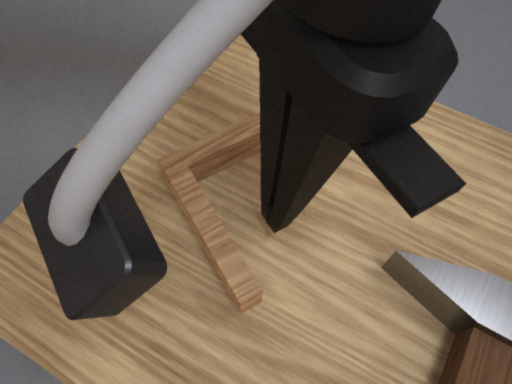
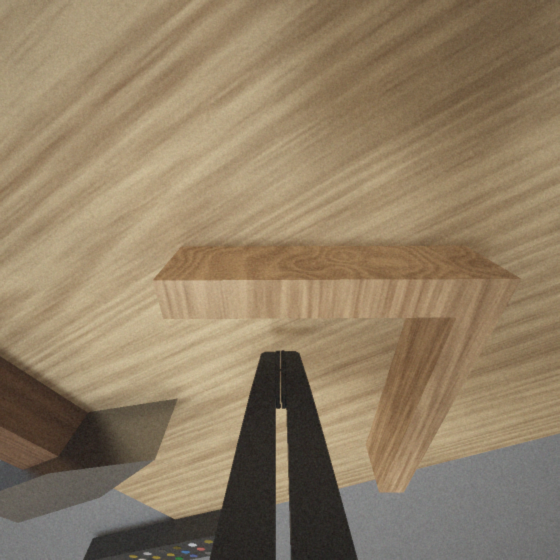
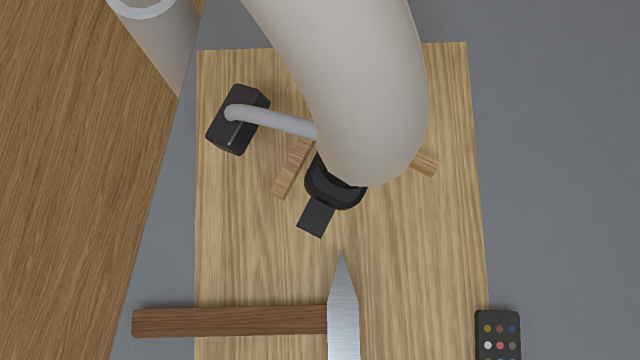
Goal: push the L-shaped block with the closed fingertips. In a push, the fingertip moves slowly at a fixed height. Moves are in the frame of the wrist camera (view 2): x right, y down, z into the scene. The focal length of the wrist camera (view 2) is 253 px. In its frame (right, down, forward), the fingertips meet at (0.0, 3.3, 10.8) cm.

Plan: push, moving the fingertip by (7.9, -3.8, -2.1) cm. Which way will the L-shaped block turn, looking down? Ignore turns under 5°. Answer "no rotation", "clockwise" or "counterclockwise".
clockwise

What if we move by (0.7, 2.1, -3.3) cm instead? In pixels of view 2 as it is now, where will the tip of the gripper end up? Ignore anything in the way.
(304, 460)

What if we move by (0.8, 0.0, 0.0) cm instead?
(297, 357)
